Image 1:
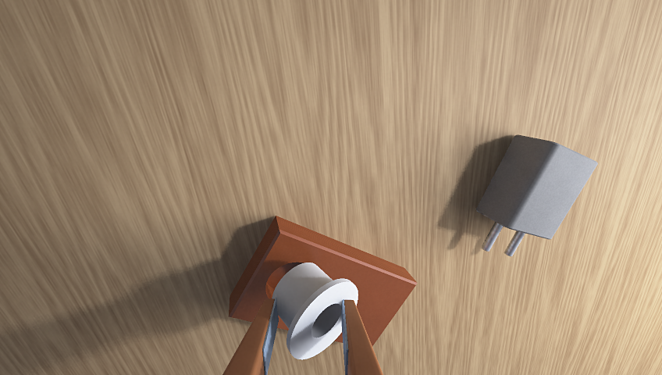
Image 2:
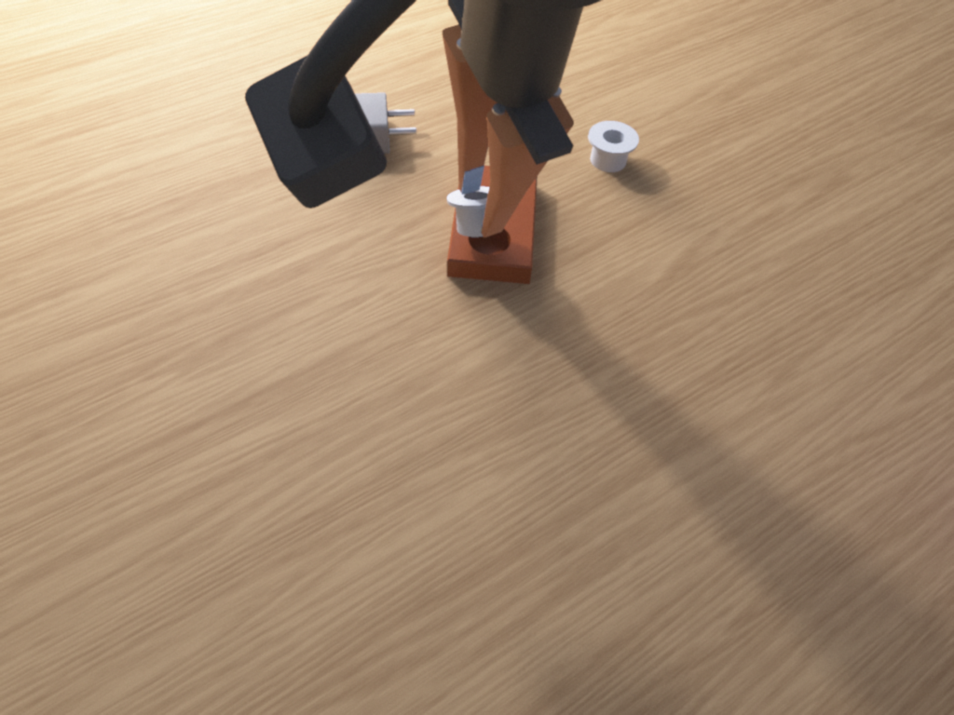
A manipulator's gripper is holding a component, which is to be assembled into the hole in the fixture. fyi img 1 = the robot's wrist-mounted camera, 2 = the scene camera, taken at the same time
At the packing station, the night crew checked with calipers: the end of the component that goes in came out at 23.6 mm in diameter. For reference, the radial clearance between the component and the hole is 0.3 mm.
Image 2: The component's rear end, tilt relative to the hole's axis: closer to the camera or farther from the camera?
farther
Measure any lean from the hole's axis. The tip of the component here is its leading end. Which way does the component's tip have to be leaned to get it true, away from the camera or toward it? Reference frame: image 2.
Away
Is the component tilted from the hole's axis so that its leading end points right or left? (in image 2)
right
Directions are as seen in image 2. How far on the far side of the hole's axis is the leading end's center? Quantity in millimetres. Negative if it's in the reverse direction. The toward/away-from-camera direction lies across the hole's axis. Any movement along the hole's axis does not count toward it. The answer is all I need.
-3.4
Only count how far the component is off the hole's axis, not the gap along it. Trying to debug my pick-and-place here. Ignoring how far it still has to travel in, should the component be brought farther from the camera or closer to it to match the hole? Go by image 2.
Farther
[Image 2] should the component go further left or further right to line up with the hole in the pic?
further right
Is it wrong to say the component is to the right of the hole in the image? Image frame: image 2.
Yes
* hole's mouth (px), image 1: (293, 285)
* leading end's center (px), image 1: (297, 287)
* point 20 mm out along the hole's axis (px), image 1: (301, 320)
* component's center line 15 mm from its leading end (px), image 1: (320, 313)
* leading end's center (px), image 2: (478, 229)
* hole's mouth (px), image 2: (489, 239)
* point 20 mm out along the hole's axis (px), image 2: (491, 212)
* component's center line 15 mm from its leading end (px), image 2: (476, 202)
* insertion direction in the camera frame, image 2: [-0.04, 0.58, 0.81]
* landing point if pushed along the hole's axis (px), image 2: (477, 242)
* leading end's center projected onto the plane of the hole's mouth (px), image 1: (292, 271)
